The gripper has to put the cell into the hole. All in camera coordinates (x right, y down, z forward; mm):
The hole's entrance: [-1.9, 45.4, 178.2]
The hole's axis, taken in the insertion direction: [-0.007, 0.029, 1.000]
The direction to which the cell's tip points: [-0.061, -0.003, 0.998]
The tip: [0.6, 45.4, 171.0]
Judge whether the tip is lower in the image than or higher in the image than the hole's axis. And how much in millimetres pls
lower, 0.2 mm
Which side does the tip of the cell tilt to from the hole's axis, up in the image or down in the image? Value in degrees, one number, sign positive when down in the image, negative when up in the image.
-2
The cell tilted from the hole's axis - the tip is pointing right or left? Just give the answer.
left
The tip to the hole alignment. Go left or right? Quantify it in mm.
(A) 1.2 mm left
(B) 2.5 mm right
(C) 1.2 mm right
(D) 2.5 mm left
D
